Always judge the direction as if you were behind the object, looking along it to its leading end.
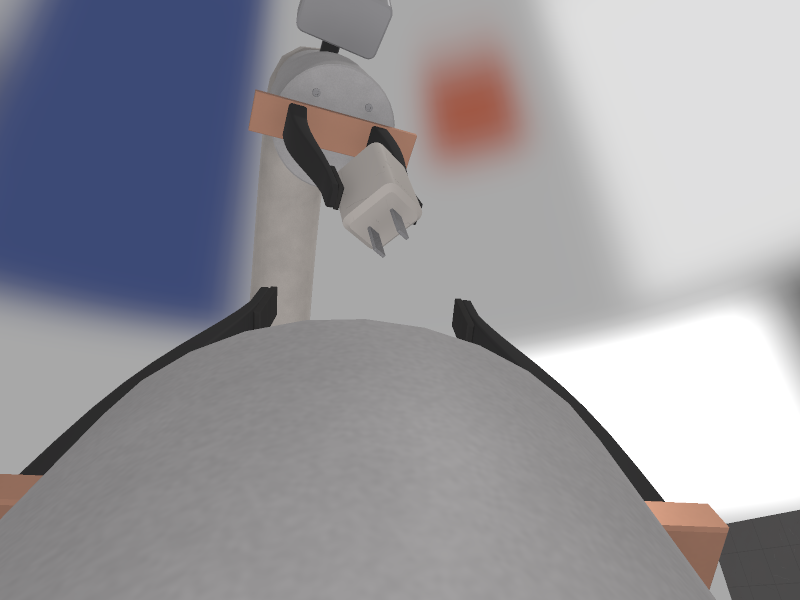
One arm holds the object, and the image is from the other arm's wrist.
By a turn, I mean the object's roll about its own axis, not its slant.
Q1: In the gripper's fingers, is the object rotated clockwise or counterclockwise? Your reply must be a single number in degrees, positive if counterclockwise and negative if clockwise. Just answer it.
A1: +30.8
